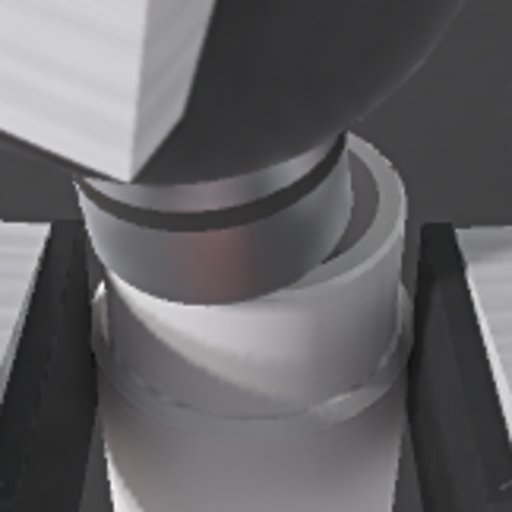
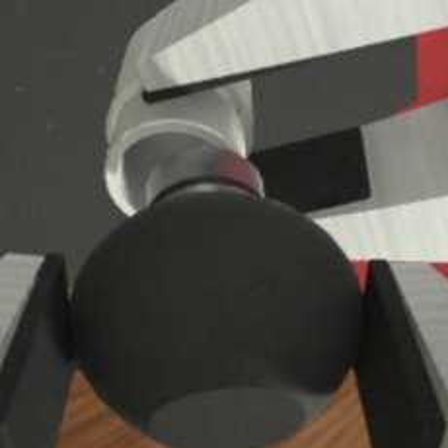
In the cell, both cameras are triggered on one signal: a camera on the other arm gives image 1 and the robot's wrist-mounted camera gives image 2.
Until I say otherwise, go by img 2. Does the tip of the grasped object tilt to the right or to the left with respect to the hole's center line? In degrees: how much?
left, 5°
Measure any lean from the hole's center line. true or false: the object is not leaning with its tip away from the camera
true
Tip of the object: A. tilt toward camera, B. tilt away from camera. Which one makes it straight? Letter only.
B
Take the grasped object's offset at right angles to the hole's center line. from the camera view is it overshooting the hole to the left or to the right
to the right
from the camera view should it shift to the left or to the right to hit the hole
to the left
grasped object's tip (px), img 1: (220, 214)
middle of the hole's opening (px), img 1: (251, 192)
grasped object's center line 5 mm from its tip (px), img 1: (210, 157)
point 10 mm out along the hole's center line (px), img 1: (251, 70)
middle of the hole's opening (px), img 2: (174, 180)
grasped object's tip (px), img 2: (203, 188)
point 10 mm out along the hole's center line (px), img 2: (170, 224)
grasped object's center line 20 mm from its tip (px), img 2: (214, 295)
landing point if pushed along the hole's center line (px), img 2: (203, 183)
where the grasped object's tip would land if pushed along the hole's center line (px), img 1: (221, 228)
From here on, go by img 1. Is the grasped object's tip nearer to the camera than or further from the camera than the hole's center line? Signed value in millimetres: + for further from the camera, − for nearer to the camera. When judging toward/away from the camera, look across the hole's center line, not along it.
-4
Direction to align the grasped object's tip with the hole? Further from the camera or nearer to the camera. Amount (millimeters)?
further, 4 mm
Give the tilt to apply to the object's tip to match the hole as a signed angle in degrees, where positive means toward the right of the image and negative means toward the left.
-6°
